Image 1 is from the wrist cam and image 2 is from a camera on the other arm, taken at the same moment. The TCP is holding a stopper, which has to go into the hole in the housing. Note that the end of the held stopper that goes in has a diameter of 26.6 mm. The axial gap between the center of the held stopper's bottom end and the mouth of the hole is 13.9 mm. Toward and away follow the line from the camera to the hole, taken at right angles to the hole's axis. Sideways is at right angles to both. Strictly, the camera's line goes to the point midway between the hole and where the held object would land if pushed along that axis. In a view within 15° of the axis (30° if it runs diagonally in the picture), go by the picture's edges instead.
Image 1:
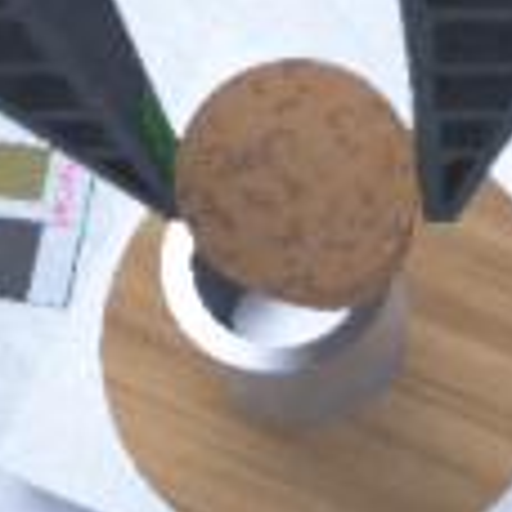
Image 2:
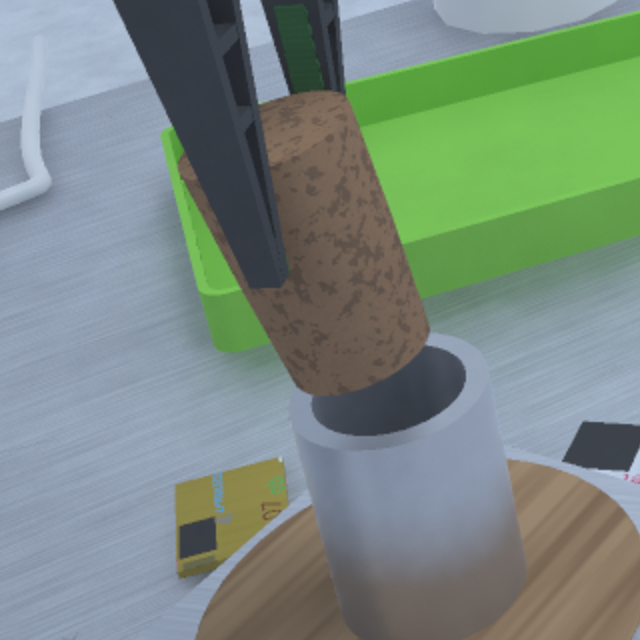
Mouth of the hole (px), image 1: [279, 259]
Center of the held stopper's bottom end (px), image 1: [327, 229]
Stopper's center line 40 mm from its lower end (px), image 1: [298, 181]
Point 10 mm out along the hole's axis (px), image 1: [270, 240]
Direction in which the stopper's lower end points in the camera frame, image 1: [-0.01, 0.06, 1.00]
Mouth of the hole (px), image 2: [389, 388]
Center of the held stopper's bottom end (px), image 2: [361, 351]
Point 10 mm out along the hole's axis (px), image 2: [378, 341]
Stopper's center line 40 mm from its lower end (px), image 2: [271, 148]
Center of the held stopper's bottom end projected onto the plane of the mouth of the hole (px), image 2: [377, 418]
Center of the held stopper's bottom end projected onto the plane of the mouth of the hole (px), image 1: [336, 256]
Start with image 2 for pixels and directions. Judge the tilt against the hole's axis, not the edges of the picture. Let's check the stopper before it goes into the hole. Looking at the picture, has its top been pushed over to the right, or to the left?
Left
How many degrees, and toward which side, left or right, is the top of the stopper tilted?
9 degrees, left
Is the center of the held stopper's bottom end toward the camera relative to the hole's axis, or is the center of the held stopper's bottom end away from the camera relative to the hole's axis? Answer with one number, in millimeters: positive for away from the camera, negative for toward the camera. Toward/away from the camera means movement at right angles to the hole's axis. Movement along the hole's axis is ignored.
-8.1
